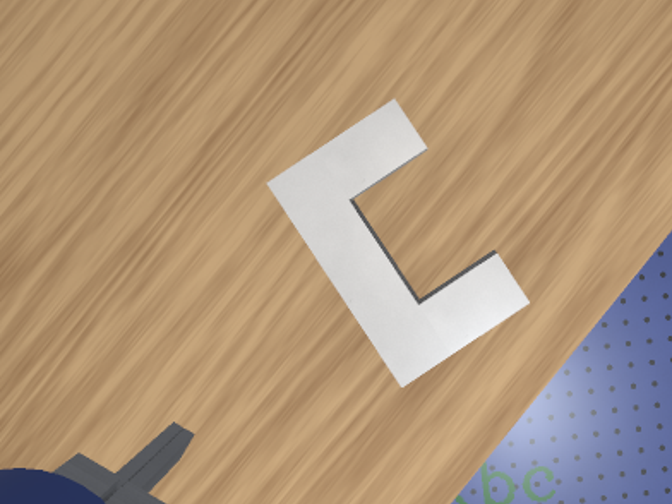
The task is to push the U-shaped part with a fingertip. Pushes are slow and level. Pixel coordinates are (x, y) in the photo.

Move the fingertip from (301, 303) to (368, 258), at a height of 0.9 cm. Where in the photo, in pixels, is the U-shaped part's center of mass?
(388, 248)

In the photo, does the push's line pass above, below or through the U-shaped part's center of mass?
Through it

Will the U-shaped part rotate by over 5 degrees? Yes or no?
No
